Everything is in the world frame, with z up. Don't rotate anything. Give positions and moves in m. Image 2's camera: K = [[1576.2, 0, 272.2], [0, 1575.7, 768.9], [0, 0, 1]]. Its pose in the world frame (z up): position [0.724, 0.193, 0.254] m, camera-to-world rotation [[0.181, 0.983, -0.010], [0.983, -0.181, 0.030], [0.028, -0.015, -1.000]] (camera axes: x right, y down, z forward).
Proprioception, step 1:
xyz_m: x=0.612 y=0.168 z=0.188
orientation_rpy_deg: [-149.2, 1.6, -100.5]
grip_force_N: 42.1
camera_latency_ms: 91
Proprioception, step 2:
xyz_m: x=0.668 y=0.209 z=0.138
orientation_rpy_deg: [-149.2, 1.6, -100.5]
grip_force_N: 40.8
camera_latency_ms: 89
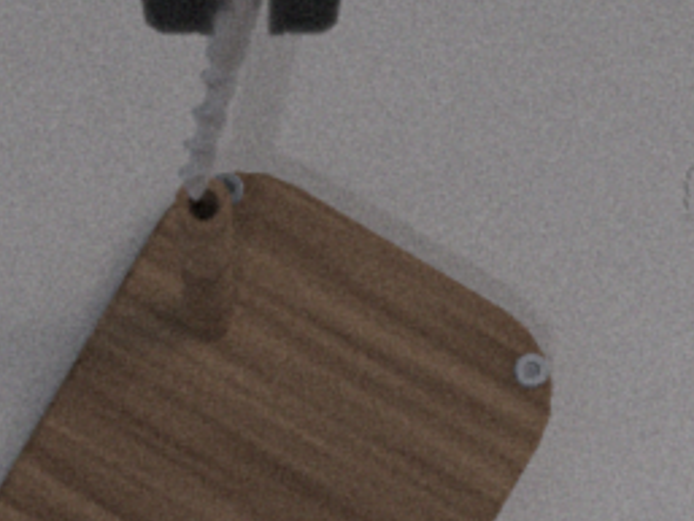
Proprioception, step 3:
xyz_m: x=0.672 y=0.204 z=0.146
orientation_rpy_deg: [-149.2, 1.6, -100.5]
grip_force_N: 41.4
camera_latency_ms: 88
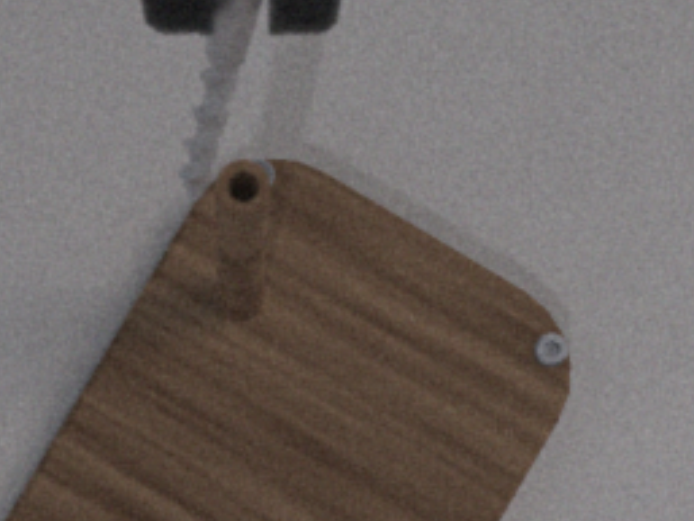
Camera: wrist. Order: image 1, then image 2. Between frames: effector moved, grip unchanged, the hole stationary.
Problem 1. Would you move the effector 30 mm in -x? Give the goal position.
x=0.642 y=0.204 z=0.146
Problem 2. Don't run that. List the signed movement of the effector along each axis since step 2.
x=0.004 y=-0.005 z=0.008
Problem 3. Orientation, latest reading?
[-149.2, 1.6, -100.5]
